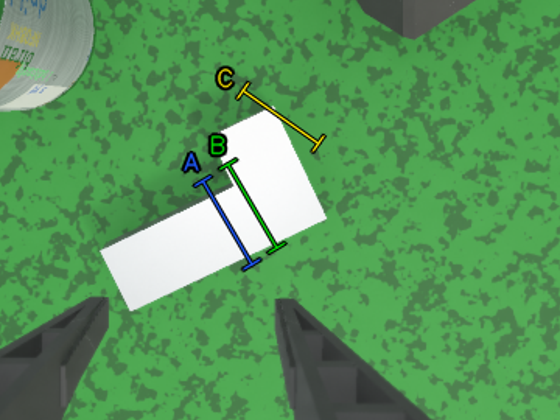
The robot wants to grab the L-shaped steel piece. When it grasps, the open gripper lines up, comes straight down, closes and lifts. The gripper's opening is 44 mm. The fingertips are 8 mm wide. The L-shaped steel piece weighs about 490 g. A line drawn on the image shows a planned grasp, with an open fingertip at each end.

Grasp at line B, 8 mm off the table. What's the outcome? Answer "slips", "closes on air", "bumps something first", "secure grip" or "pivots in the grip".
bumps something first
